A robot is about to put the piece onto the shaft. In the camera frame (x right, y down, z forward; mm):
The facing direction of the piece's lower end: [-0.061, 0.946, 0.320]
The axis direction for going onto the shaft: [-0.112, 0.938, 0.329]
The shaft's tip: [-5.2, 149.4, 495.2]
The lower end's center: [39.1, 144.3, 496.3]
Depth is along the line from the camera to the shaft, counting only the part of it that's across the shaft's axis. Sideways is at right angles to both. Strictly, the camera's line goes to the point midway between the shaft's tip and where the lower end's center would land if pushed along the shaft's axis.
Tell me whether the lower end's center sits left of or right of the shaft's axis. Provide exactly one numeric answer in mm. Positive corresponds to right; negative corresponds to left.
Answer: 42.9
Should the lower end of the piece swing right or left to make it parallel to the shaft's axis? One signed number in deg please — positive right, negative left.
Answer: -3.0
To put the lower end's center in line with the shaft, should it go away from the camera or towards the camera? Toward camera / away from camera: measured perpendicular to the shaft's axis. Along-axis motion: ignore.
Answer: towards
